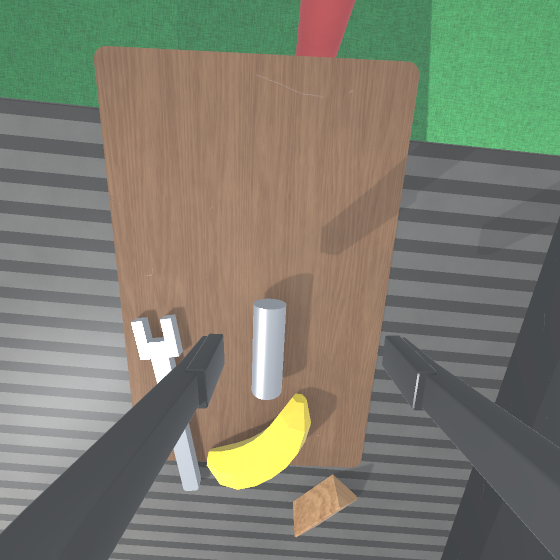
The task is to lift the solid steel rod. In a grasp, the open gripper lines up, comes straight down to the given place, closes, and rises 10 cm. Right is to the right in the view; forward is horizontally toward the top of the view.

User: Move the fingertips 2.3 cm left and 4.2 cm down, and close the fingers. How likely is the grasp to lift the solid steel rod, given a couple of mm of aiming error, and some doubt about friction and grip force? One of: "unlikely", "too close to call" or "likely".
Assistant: too close to call
